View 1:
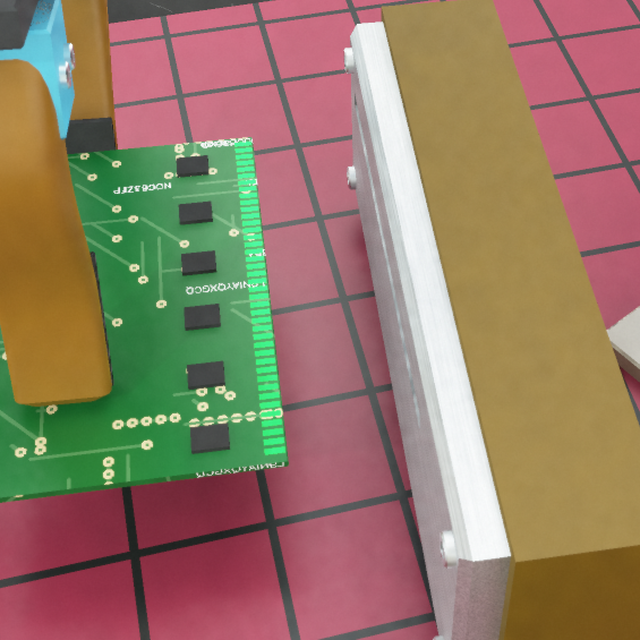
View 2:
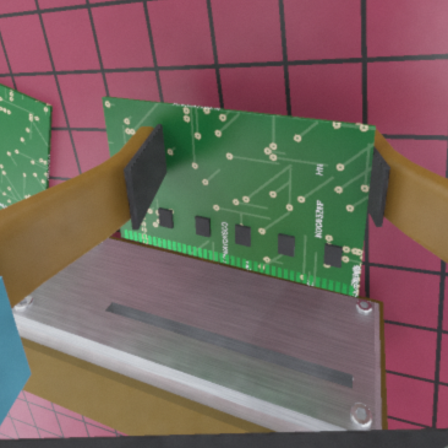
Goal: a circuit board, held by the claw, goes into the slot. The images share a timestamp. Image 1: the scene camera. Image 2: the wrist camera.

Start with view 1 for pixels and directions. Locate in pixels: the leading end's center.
(268, 283)
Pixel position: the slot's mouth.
(383, 241)
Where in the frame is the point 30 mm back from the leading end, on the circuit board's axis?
(115, 300)
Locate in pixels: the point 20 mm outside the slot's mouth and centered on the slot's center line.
(281, 252)
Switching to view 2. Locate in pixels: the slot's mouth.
(217, 339)
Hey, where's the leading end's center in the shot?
(227, 262)
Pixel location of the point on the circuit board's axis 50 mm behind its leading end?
(222, 121)
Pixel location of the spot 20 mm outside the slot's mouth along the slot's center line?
(215, 291)
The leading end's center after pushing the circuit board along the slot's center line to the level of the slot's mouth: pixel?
(229, 316)
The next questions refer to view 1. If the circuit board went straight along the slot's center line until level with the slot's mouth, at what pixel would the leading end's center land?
(382, 271)
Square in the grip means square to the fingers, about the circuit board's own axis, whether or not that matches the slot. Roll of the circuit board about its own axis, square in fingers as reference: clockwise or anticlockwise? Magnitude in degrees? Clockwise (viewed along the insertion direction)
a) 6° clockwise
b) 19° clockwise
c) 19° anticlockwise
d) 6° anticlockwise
b
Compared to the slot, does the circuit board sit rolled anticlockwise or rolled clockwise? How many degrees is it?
Clockwise, 1°
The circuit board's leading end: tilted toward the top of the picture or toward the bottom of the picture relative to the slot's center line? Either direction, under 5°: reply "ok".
ok
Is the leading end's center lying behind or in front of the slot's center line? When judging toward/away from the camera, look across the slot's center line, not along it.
Behind
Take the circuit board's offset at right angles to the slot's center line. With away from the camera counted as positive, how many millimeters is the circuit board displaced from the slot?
7.1 mm
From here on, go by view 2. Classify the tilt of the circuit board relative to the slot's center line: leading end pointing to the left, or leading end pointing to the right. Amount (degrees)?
0°
